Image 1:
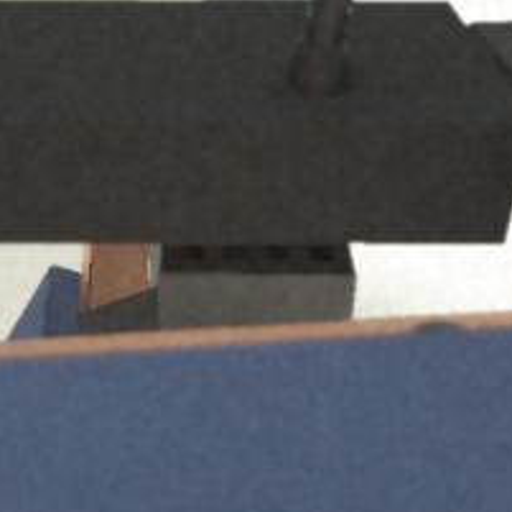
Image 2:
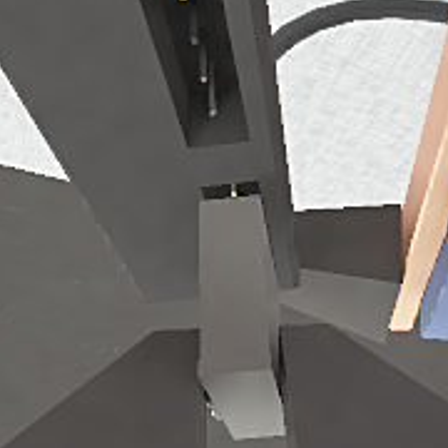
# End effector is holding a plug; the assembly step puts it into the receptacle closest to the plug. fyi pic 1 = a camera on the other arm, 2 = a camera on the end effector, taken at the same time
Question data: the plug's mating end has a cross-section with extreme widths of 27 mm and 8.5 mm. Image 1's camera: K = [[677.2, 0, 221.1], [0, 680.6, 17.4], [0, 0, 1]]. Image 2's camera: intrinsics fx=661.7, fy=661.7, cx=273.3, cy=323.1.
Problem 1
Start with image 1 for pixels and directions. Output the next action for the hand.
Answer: Shift the plug 7 mm to the right and 2 mm further from the camera. Then push it straight in.

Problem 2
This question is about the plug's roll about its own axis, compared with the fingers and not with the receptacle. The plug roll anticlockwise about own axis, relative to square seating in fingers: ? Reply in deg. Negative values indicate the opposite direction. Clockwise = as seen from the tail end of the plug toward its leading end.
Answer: +7
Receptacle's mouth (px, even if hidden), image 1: (309, 205)
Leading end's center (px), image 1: (256, 251)
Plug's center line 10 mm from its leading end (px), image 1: (254, 302)
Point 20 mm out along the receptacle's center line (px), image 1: (301, 309)
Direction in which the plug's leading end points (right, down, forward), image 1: [0.00, -0.90, -0.44]
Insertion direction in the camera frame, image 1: [0.00, -0.90, -0.44]
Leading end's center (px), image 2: (243, 248)
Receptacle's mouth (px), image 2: (242, 233)
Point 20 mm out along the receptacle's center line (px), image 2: (247, 339)
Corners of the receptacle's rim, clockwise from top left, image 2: (200, 187), (258, 180), (275, 270), (229, 274)
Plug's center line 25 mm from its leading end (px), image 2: (249, 400)
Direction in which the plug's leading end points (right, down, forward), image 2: [-0.06, -0.90, 0.43]
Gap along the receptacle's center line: 8 mm
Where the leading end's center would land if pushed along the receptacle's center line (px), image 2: (241, 208)
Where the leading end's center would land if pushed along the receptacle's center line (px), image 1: (257, 209)

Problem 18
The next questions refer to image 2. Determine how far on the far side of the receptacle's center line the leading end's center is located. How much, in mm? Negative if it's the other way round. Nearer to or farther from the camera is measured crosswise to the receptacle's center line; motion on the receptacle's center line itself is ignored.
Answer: -7

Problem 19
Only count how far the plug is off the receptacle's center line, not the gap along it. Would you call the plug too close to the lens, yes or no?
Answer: Yes
